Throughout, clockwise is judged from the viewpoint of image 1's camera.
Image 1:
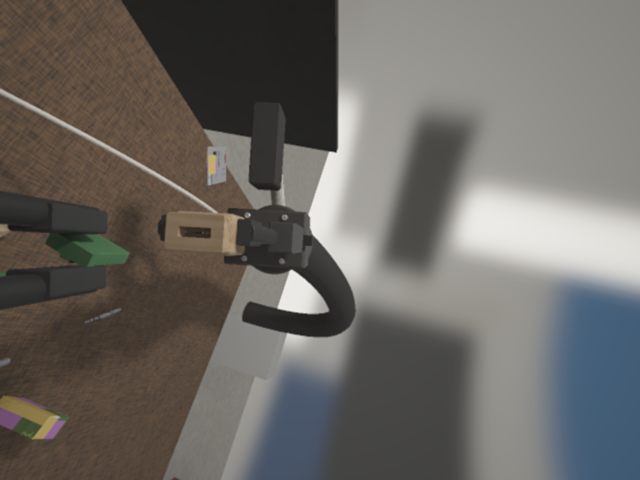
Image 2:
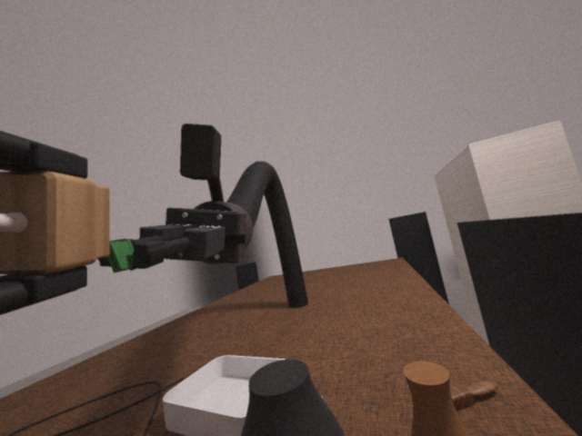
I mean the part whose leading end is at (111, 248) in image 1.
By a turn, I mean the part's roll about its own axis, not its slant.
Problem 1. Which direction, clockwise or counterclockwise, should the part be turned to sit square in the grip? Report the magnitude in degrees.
28° counterclockwise
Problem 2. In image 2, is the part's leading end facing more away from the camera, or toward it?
toward
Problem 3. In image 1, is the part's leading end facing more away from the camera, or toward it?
away
